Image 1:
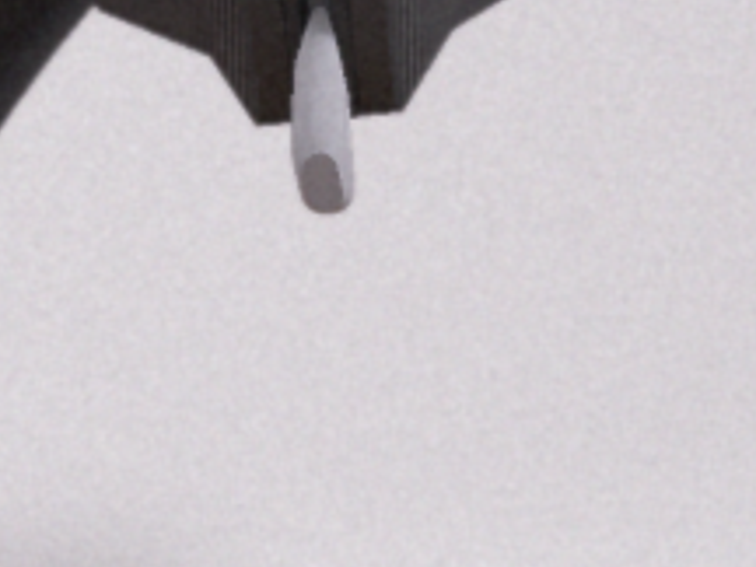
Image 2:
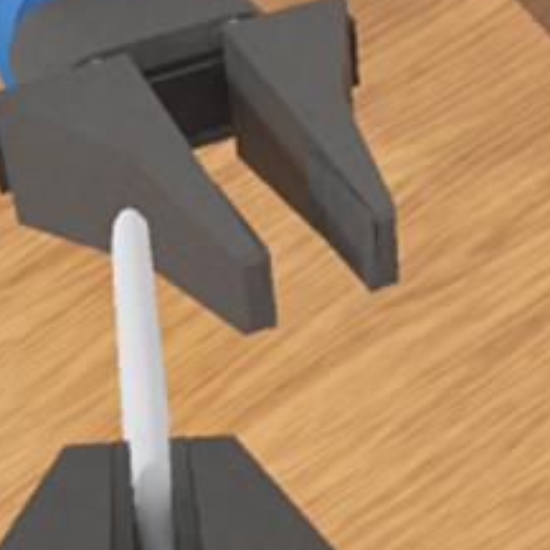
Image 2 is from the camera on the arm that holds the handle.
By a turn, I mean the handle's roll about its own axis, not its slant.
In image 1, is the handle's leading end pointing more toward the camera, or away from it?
Toward
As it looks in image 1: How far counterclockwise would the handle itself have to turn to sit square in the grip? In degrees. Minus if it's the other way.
-6.5
